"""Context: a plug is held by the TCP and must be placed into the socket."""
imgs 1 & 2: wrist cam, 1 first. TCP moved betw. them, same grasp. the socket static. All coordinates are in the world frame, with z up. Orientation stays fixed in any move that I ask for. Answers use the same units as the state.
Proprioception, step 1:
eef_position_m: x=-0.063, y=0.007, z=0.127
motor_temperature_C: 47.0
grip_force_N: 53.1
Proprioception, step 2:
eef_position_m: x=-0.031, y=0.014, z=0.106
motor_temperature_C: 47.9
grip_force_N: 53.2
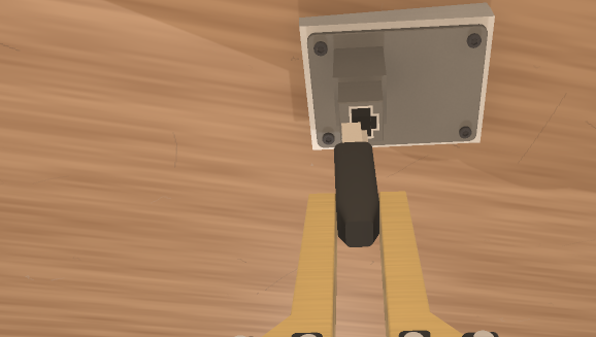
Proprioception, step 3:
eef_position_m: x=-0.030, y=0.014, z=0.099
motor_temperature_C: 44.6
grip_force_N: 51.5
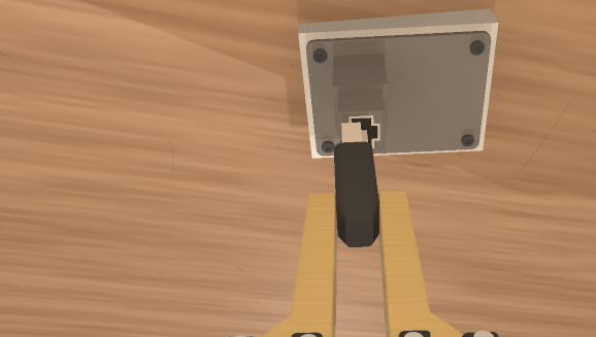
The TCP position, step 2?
x=-0.031, y=0.014, z=0.106
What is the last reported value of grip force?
51.5 N
